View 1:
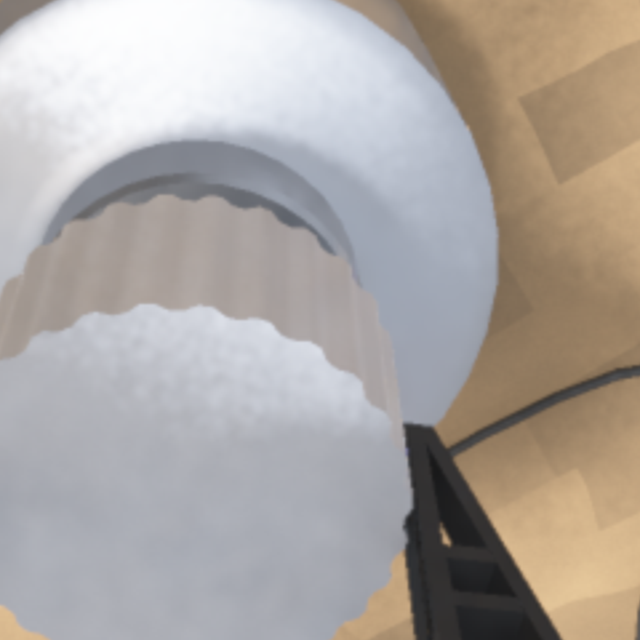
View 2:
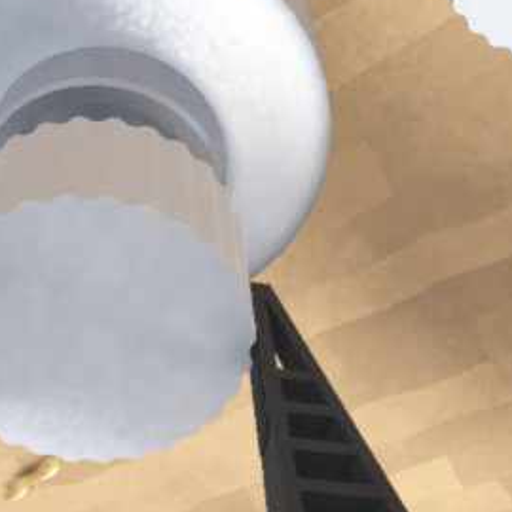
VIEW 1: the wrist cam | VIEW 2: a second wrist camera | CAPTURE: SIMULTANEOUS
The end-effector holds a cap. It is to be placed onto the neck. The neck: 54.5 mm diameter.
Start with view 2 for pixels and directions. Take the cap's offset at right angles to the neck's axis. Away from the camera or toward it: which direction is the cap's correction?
Toward the camera.
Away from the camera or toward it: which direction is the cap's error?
Away from the camera.
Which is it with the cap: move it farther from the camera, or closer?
Move it closer to the camera, 1.8 mm.
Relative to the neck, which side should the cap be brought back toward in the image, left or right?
Left
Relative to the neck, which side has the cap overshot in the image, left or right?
Right
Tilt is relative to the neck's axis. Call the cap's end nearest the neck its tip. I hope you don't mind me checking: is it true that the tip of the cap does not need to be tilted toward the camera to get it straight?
No
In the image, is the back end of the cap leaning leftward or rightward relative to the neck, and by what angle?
Rightward, 1.7°
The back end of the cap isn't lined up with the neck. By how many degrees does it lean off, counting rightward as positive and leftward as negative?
+1.7°
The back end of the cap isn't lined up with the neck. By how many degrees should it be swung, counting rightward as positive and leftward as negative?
-1.7°
